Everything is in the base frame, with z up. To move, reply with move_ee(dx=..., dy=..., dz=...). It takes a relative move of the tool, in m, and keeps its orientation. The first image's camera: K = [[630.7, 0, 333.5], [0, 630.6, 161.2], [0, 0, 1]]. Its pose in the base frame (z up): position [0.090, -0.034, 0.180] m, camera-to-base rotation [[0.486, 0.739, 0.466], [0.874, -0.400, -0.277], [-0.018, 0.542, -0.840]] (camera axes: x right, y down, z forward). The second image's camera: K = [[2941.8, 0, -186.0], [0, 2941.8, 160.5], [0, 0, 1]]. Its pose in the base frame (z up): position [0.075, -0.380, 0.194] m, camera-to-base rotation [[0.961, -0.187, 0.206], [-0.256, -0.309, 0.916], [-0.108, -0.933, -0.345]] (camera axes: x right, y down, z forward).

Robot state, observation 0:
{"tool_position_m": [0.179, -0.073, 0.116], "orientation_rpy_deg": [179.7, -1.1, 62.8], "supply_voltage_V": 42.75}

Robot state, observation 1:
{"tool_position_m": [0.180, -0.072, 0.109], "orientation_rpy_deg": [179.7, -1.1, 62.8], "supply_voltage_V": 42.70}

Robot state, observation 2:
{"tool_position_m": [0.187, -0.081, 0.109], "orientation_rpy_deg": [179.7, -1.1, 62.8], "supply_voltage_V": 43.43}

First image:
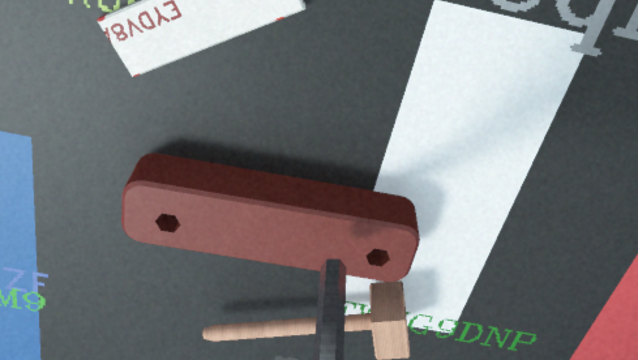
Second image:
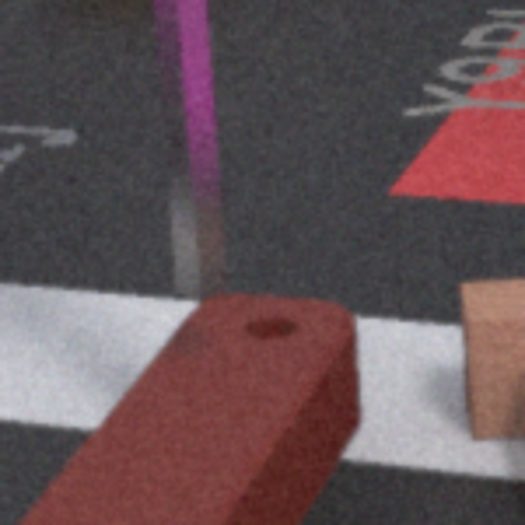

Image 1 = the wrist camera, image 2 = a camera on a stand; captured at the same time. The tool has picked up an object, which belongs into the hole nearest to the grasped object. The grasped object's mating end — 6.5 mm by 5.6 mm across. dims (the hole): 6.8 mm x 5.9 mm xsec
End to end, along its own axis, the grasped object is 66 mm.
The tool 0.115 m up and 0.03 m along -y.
move_ee(dx=0.000, dy=-0.030, dz=0.115)

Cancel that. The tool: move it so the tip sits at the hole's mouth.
move_ee(dx=0.011, dy=0.007, dz=-0.010)

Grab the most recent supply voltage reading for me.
43.43 V

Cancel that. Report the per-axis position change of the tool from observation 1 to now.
[0.007, -0.009, 0.000]
